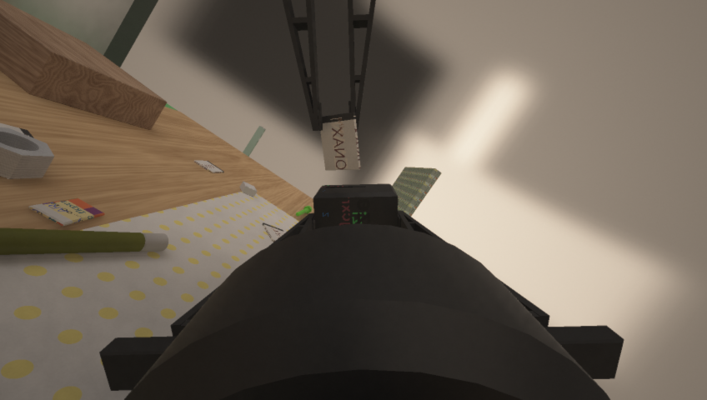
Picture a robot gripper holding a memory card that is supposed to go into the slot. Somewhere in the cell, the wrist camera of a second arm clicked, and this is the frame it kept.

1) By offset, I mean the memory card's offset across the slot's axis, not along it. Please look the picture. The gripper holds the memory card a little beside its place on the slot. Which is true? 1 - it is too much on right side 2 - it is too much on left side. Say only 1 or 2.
2

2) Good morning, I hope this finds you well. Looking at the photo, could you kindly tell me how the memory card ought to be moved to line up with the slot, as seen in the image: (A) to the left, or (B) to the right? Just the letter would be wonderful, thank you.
B

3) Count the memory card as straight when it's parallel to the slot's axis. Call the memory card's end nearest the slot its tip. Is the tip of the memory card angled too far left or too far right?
Too far right

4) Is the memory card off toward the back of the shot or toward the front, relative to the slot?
Toward the front
